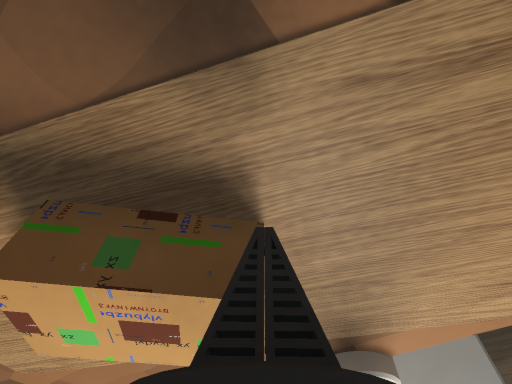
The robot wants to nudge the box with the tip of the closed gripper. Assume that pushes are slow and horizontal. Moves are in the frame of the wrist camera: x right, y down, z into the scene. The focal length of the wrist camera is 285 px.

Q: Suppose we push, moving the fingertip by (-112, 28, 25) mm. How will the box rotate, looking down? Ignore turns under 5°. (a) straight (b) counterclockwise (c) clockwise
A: b

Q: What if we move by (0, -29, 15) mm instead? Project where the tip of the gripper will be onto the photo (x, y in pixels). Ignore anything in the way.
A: (263, 171)

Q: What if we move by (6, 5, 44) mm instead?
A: (272, 231)

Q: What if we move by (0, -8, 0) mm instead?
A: (264, 214)
